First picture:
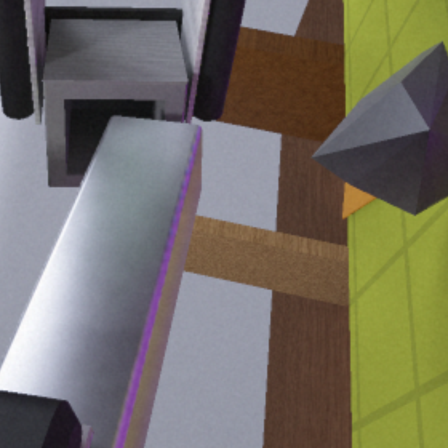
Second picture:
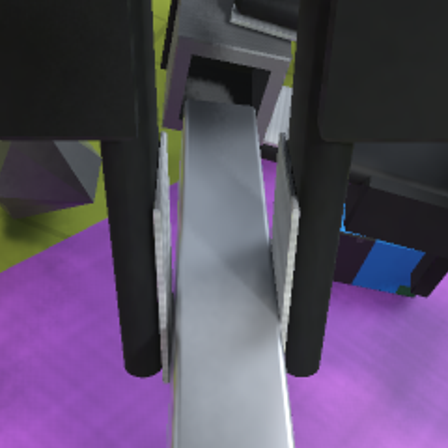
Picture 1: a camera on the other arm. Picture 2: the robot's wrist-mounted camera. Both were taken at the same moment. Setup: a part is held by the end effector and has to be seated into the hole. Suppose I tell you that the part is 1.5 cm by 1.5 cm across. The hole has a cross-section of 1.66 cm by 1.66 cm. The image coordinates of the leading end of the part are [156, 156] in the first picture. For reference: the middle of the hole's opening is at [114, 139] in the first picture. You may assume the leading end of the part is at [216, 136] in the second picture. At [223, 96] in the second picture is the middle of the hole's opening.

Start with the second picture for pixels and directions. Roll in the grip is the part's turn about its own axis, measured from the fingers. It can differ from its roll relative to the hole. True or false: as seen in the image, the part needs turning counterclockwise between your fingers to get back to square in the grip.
True
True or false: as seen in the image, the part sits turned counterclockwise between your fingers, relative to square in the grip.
False
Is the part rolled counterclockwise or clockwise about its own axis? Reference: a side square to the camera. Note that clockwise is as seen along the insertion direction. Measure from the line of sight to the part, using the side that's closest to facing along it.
Clockwise
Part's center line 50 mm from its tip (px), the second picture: [220, 274]
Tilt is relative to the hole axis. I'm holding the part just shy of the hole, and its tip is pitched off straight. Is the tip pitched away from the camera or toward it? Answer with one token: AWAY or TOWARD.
AWAY
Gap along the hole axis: 4.6 mm
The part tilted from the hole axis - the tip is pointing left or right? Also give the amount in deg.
Left, 2°
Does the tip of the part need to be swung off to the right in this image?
Yes.
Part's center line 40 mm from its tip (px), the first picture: [83, 379]
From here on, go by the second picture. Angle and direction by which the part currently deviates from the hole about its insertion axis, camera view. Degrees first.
5° counterclockwise
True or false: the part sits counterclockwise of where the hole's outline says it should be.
True.
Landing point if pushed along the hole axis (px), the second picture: [217, 121]
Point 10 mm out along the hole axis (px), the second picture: [222, 129]
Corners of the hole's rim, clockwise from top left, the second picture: [191, 54], [271, 70], [251, 133], [178, 119]
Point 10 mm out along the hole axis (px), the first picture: [115, 179]
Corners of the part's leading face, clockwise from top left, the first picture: [109, 115], [202, 125], [201, 195], [115, 184]
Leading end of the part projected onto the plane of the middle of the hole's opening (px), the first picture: [154, 139]
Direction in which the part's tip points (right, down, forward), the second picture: [-0.02, -0.71, 0.71]
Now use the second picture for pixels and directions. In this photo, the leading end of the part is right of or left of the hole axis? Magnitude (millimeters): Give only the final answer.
Left, 1.1 mm
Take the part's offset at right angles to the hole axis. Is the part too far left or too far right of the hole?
left
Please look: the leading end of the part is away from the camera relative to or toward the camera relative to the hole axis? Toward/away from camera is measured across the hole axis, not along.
Away
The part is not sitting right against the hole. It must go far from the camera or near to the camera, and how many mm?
Near to the camera, by 6.8 mm.
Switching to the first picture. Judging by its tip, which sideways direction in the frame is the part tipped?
Right
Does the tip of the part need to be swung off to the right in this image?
No.
